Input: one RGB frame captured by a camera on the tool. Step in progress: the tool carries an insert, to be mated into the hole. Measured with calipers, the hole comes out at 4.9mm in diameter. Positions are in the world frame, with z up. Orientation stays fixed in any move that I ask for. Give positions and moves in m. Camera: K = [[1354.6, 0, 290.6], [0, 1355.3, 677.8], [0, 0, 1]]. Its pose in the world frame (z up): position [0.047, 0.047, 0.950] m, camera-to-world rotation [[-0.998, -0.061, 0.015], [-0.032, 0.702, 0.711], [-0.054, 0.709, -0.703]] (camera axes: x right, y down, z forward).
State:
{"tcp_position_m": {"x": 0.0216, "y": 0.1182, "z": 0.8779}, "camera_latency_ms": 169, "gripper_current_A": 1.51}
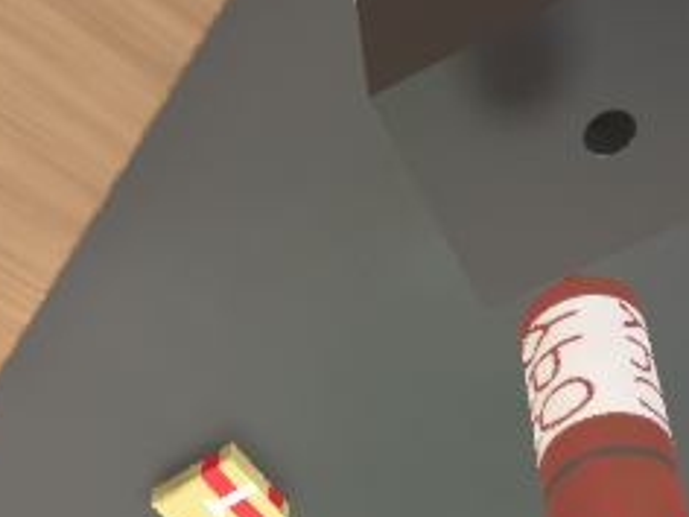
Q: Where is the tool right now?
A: {"x": 0.0216, "y": 0.1182, "z": 0.8779}
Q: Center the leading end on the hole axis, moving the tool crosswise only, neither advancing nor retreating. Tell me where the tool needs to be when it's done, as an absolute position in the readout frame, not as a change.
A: {"x": 0.0169, "y": 0.1116, "z": 0.8786}
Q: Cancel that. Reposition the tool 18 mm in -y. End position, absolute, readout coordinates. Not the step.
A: {"x": 0.0216, "y": 0.1002, "z": 0.8779}
